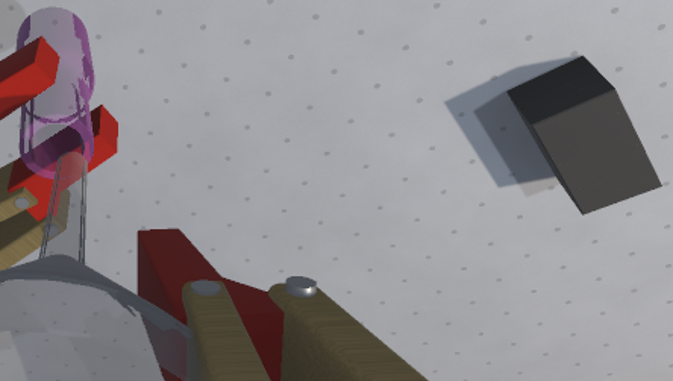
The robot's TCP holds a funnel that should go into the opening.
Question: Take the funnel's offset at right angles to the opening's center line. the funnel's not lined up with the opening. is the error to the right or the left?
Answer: to the right
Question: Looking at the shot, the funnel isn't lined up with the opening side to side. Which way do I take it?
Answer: Left
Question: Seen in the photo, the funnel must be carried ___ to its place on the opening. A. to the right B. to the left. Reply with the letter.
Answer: B
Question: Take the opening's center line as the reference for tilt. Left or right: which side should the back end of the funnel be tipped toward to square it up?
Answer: Right
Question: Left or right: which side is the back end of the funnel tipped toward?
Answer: Left
